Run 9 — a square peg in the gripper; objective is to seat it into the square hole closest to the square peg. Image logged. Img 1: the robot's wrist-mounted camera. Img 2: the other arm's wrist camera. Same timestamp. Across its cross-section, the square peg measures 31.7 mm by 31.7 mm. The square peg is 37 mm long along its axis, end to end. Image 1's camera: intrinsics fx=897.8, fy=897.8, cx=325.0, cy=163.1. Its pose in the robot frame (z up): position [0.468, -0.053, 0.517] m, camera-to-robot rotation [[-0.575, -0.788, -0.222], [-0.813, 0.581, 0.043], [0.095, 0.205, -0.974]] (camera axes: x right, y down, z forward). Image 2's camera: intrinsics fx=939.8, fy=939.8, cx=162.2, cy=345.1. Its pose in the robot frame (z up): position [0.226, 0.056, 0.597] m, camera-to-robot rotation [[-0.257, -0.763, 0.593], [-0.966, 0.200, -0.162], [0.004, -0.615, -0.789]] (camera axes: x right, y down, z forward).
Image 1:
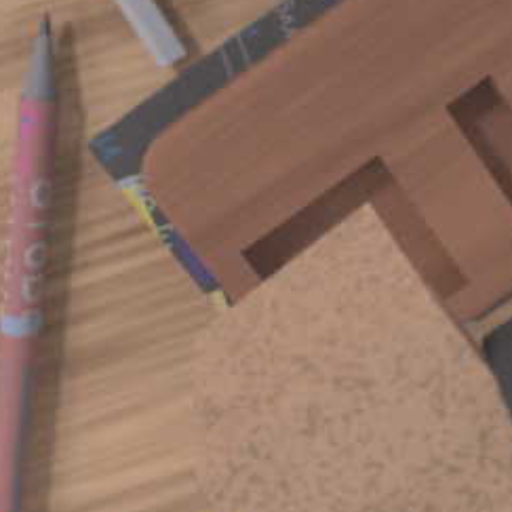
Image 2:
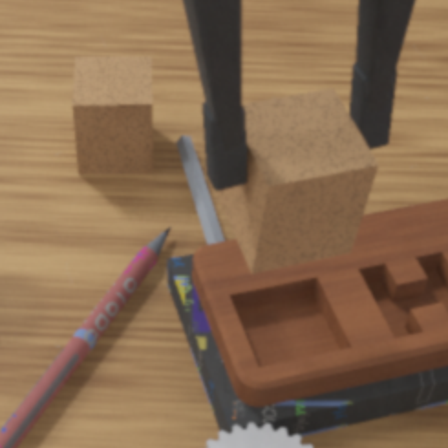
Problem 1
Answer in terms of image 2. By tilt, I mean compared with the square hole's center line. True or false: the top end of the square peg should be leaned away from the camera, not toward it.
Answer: True

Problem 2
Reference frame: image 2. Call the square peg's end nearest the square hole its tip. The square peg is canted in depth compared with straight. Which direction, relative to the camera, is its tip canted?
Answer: Away from the camera

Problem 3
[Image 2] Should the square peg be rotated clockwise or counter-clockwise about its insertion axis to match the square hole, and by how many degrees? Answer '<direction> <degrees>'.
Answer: clockwise 2

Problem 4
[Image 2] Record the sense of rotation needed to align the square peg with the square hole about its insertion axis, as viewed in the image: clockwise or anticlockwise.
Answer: clockwise

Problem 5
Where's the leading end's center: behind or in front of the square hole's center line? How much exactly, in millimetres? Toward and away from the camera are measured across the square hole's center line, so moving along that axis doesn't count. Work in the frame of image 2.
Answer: 3 mm behind

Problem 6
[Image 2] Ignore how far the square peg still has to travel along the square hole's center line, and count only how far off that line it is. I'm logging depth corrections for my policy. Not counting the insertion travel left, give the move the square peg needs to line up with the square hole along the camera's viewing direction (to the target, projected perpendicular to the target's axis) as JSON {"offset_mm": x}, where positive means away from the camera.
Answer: {"offset_mm": -3}

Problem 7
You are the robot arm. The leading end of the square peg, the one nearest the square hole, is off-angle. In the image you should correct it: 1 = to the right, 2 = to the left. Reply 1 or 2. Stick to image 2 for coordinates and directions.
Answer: 1

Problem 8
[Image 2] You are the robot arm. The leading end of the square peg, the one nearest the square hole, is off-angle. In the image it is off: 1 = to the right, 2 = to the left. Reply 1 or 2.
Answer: 2
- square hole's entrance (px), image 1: (357, 268)
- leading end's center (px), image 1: (345, 346)
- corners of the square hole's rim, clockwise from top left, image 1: (240, 252), (378, 153), (470, 283), (336, 376)
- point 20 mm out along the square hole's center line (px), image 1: (372, 305)
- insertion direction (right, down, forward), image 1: [-0.10, -0.20, 0.97]
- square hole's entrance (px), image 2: (289, 320)
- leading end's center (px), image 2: (283, 224)
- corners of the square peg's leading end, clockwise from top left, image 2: (217, 197), (311, 178), (350, 252), (251, 273)
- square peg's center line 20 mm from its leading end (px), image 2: (293, 177)
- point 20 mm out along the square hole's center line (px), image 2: (296, 280)
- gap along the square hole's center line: 41 mm
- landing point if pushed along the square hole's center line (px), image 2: (270, 310)
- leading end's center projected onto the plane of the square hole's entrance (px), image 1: (320, 260)
